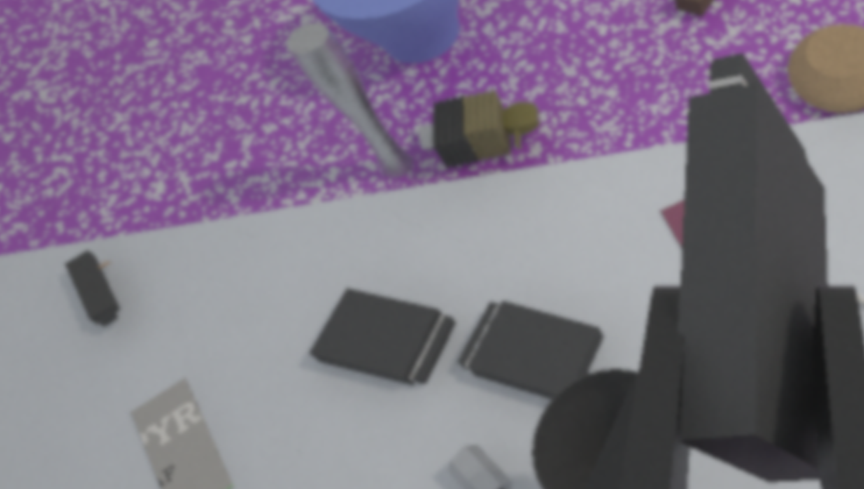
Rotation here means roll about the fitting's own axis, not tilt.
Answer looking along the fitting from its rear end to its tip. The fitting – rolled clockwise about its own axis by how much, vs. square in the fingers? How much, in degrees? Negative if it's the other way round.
-20.4
